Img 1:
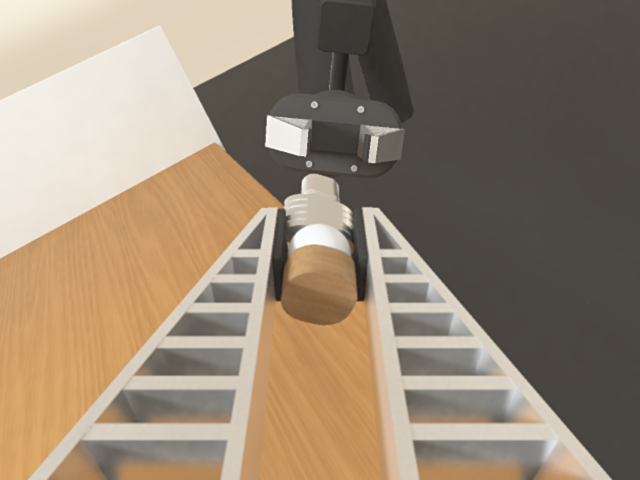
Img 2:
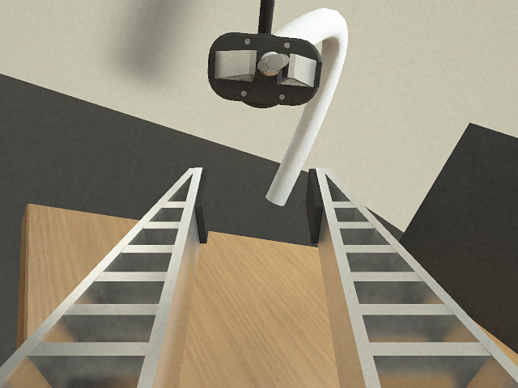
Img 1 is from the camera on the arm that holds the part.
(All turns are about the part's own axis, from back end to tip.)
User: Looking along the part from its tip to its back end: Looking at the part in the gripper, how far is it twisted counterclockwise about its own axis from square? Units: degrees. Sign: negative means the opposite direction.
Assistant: 19
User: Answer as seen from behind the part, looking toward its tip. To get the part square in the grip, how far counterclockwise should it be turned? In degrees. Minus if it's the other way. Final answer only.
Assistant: 19
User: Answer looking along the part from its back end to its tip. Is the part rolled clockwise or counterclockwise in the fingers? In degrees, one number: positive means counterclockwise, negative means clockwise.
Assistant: -19
